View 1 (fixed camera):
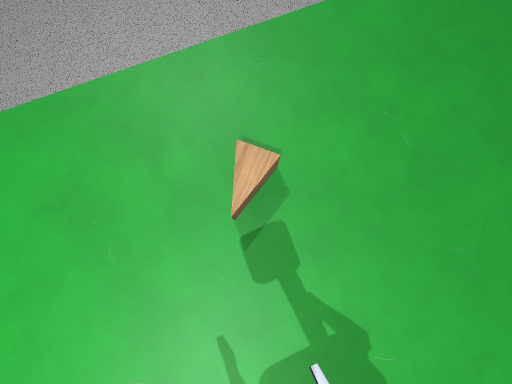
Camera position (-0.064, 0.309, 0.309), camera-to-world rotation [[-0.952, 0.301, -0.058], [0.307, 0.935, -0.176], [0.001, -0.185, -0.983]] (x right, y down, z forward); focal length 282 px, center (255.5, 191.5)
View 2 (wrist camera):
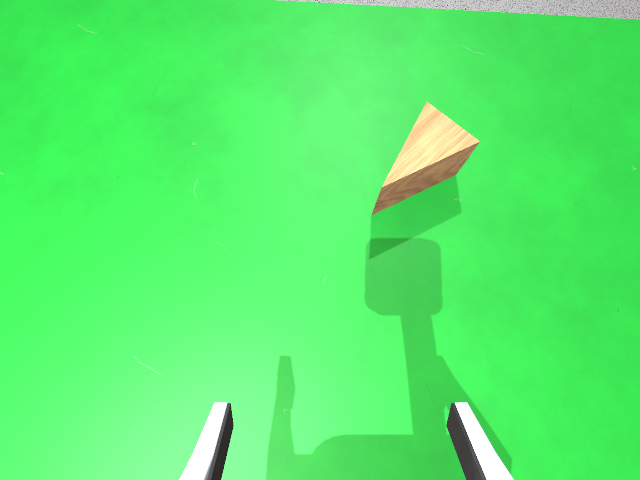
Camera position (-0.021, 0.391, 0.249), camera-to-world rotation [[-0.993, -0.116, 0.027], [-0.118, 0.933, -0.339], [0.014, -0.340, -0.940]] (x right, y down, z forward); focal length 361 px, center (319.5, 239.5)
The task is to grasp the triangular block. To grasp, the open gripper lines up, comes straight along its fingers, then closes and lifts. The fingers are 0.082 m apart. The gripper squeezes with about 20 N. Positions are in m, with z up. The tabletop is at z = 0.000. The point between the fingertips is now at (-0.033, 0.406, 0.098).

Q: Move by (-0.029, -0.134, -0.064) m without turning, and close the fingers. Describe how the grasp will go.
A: It's held firmly, and lifts cleanly.

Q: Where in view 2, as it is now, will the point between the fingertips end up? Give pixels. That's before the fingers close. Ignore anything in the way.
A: (397, 188)
